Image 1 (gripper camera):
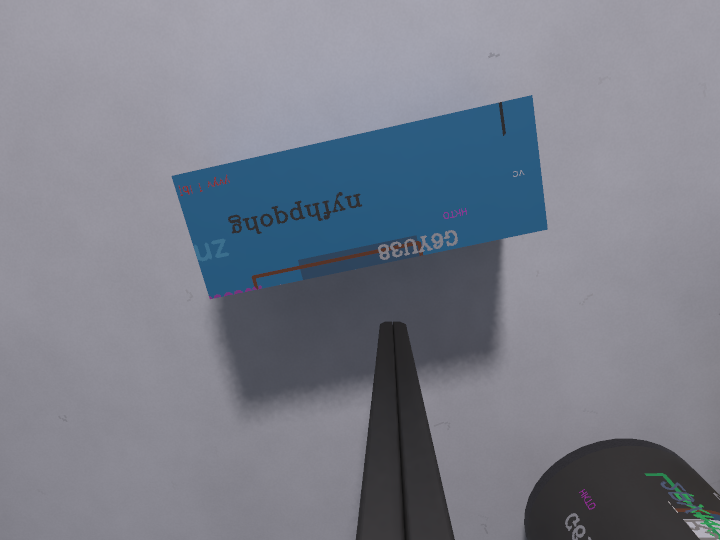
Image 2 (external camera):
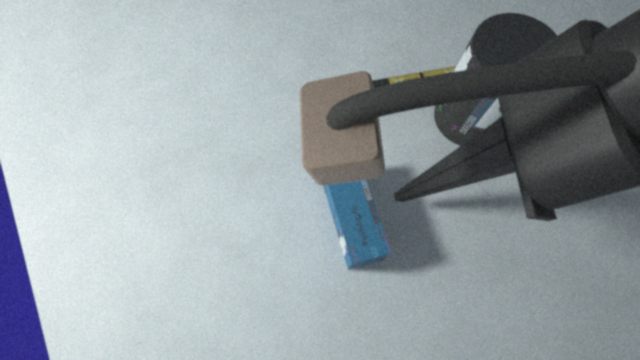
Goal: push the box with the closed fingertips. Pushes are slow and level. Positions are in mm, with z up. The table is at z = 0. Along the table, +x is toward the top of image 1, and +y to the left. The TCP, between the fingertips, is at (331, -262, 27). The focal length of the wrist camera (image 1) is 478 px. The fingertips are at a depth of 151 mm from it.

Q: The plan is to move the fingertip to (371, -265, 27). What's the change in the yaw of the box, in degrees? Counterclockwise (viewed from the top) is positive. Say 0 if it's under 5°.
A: 19
